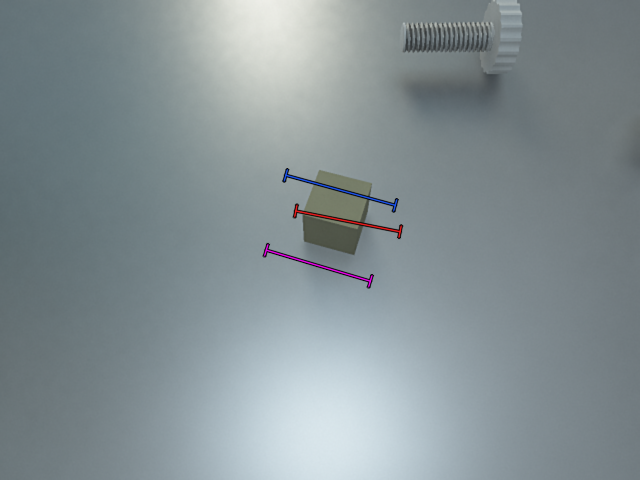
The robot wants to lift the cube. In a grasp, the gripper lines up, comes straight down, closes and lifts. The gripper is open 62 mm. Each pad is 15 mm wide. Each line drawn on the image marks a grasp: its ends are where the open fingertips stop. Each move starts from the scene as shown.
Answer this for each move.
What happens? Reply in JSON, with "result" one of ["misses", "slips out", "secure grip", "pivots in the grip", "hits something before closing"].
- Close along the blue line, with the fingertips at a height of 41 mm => {"result": "misses"}
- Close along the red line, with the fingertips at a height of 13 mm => {"result": "secure grip"}
